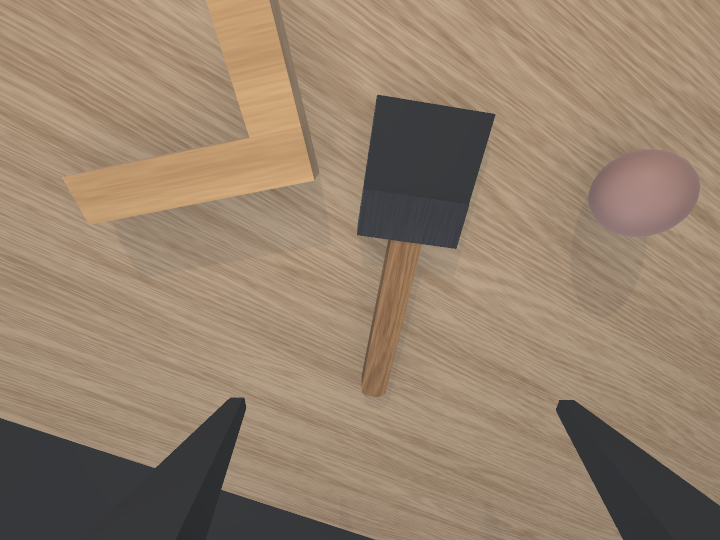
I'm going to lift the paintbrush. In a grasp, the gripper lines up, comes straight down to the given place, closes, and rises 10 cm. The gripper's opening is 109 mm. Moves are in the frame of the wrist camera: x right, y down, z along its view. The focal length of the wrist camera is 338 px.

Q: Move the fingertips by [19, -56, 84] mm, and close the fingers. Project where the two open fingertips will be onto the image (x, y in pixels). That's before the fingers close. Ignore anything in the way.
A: [325, 252] and [507, 254]

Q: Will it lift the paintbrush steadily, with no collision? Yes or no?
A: Yes
